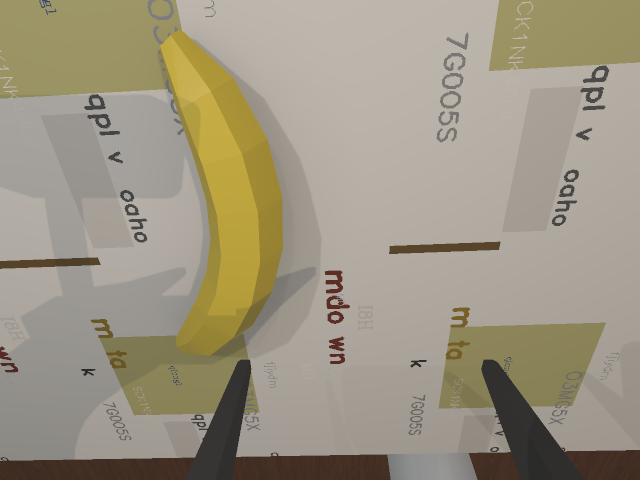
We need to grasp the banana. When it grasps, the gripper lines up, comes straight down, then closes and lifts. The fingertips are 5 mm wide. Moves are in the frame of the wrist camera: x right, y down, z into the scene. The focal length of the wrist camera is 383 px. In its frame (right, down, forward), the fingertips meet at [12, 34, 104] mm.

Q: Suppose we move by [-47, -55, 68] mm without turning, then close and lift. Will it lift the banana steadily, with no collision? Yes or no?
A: Yes
